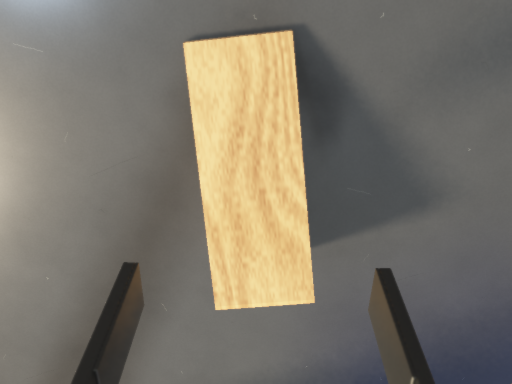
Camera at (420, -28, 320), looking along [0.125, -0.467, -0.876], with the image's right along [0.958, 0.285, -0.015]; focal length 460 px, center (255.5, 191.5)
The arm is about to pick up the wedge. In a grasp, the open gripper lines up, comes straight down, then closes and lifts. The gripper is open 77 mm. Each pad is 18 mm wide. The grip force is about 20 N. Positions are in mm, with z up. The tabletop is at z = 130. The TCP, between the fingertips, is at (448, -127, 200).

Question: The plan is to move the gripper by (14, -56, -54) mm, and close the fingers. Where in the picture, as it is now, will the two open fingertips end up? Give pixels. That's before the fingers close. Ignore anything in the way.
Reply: (175, 302) and (330, 306)

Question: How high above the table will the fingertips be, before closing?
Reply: 16 mm

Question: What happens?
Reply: The fingers miss it, and close on air.

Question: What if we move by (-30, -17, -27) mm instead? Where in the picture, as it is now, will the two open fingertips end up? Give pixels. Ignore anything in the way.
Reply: (76, 253) and (271, 257)

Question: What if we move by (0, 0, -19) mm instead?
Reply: (152, 249) and (359, 254)

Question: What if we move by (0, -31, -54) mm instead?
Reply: (157, 257) and (321, 261)

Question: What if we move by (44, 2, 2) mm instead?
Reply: (269, 313) and (495, 319)
